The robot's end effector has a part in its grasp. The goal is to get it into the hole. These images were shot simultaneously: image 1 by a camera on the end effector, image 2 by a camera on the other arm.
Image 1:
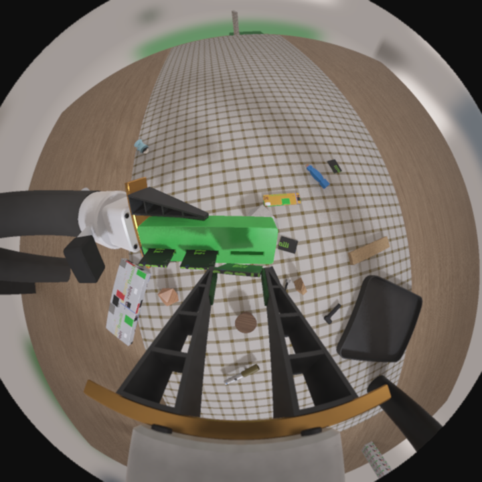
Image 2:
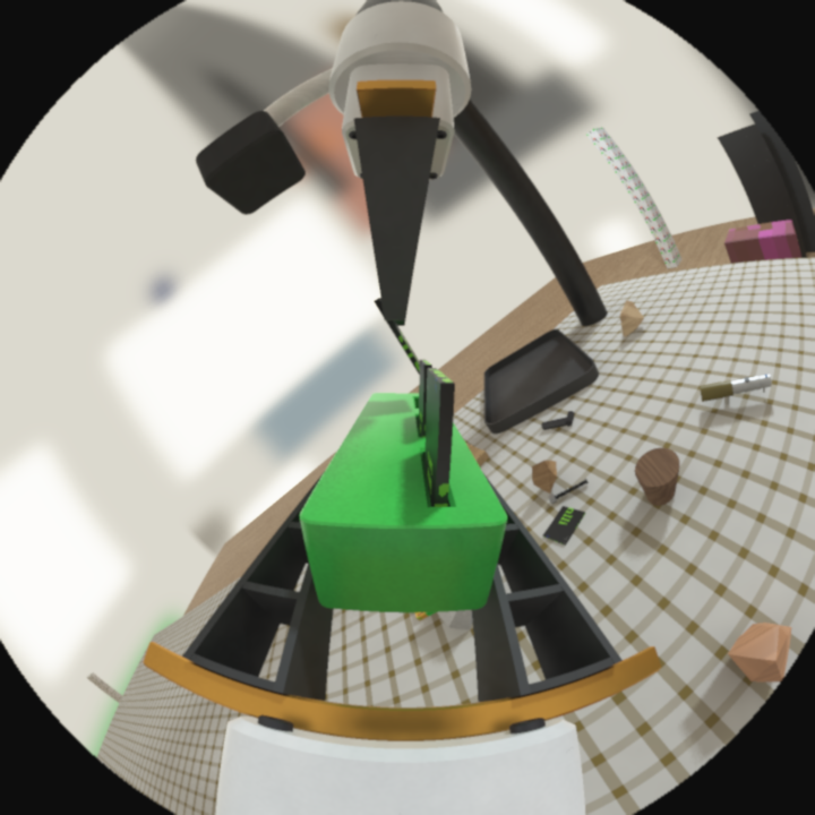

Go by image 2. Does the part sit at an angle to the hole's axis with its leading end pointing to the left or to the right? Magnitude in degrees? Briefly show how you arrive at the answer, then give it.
Leading end at x=418, y=365
30 mm back along its center line: x=379, y=303
If it were straight, that would be at x=419, y=293
The difference has a component of 38.6 px to the left
At about 2.52 px/mm, that's 38.6 / 2.52 = 15.3 mm
Its back end leans asin(15.3 / 30) = 31° that way, so its leading end points to the right
Answer: 31° right
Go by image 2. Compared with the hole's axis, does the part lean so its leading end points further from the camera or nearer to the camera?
Further
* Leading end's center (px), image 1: x=244, y=265
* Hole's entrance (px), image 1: x=247, y=253
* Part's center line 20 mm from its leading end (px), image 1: x=239, y=269
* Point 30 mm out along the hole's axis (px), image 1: x=248, y=281
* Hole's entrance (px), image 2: x=418, y=401
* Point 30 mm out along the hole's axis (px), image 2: x=419, y=330
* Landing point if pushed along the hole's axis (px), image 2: x=417, y=402
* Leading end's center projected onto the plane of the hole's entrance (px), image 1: x=244, y=253
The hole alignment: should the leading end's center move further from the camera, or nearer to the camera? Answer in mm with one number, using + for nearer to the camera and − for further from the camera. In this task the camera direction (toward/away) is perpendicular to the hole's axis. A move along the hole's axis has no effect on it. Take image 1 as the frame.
-0.6
